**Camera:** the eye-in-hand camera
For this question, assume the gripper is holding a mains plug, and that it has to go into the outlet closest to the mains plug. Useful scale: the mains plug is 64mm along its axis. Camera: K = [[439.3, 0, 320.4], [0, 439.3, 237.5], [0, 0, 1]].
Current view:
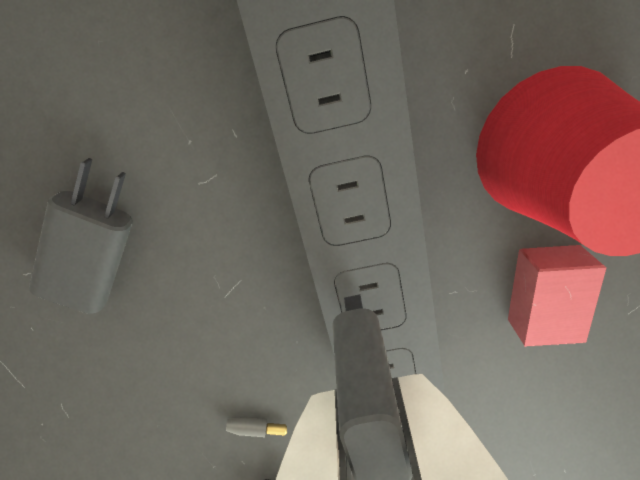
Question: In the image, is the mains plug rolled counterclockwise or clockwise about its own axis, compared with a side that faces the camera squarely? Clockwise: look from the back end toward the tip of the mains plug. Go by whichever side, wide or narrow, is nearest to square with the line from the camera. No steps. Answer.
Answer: Counterclockwise
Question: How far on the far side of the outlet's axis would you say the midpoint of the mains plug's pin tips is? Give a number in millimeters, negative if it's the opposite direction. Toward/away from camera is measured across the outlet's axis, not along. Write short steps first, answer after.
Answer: Tip at [355, 310], outlet at [371, 300]
Gap along the axis ≈ 1.5 mm
Pushed straight in, it lands at [355, 307]
Its miss has a component of 4.7 px farther from the camera
Scale that way ≈ 2.11 px/mm
Offset = 4.7 / 2.11 = 2.2 mm
Answer: 2.2
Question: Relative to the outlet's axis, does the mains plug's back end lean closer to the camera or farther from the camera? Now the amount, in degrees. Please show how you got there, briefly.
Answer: If it were straight, the mains plug would be seen about 37° from end-on
It's seen about 37° from end-on
Its back end leans 37 - 37 = 0°
Answer: 0 degrees
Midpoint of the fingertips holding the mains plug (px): [367, 389]
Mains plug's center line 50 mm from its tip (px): [371, 415]
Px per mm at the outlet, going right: 2.6
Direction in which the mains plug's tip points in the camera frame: [-0.02, -0.46, 0.89]
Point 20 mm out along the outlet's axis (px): [378, 334]
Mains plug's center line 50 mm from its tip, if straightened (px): [371, 415]
